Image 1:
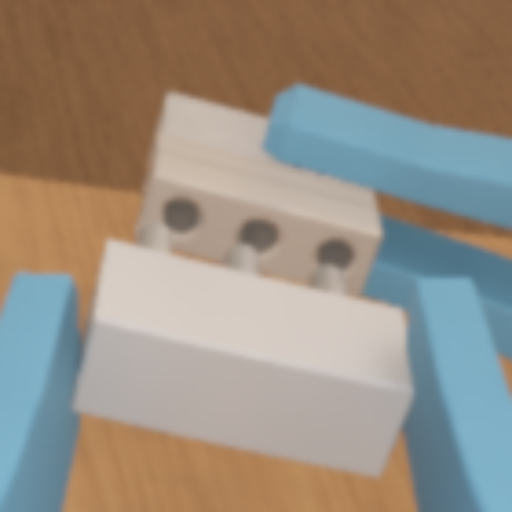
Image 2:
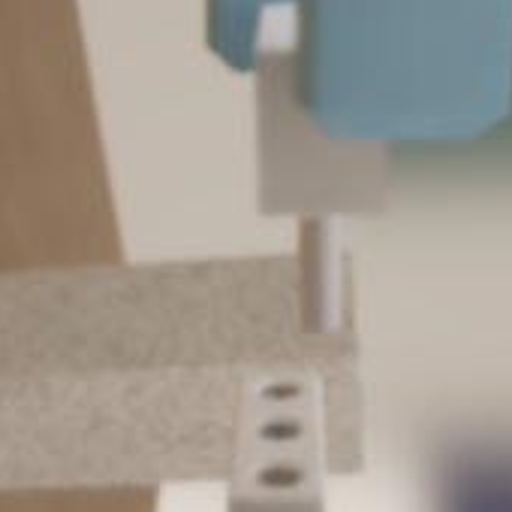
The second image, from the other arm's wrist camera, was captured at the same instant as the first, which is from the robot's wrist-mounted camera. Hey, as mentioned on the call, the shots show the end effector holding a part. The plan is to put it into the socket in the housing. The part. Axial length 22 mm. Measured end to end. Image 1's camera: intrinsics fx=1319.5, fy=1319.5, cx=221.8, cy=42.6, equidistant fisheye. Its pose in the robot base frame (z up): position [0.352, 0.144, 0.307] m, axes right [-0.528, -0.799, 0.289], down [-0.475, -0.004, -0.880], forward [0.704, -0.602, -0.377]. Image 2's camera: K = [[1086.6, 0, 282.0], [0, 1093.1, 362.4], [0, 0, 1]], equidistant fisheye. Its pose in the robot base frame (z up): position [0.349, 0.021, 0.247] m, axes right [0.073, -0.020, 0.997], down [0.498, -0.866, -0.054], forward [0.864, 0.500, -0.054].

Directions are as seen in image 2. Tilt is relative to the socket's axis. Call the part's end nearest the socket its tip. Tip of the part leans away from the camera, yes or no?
Yes
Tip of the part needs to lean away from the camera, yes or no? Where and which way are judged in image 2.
No
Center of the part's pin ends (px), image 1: [241, 259]
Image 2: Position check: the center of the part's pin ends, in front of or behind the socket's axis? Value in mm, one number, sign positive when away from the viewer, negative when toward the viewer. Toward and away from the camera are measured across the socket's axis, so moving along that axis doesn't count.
2.7
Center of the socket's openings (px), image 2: [278, 427]
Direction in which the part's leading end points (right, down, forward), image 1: [0.01, -0.34, 0.94]
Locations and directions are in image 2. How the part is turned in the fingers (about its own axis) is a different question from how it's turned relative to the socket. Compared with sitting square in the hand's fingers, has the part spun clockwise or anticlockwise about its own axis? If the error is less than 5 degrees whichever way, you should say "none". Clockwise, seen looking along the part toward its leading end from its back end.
Clockwise
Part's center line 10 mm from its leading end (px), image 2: [317, 171]
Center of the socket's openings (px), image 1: [258, 238]
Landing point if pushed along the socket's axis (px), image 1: [242, 204]
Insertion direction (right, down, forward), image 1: [0.02, -0.30, 0.95]
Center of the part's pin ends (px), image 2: [318, 285]
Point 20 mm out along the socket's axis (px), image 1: [259, 339]
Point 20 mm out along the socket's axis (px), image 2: [283, 202]
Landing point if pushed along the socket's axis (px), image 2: [313, 414]
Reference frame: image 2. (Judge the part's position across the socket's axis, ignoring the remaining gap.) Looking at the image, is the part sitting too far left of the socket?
No
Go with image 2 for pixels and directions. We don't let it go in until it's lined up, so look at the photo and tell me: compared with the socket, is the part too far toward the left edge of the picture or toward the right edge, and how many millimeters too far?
Toward the right edge, 3.1 mm
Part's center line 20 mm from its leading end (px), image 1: [242, 387]
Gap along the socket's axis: 12.1 mm
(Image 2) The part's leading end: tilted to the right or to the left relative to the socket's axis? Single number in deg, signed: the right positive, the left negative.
2
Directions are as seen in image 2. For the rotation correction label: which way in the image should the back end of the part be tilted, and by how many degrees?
Right, 2°
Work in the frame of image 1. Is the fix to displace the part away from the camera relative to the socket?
Yes
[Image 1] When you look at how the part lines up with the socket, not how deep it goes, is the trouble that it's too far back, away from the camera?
No
